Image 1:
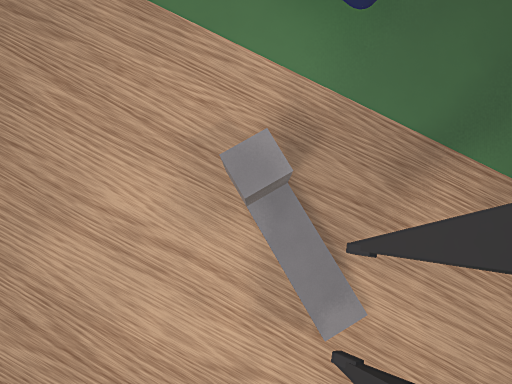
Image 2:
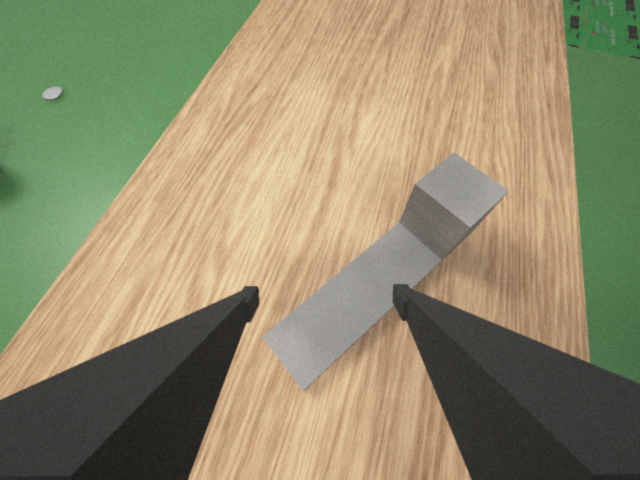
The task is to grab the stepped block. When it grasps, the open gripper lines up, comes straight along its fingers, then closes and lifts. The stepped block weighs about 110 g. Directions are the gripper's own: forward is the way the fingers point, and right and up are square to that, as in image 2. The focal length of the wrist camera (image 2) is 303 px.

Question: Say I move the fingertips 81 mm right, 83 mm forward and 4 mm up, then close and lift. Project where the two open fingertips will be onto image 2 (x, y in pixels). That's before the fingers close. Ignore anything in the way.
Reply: (400, 239) and (483, 238)

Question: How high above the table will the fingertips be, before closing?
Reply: 13 mm

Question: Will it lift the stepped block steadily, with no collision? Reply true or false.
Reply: false

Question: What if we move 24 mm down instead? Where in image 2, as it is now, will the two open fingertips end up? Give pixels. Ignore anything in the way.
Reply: (262, 343) and (389, 342)

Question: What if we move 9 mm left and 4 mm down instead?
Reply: (240, 304) and (372, 302)

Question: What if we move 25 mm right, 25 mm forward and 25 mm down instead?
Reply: (317, 319) and (426, 318)

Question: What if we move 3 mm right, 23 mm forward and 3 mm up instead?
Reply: (273, 272) and (387, 270)
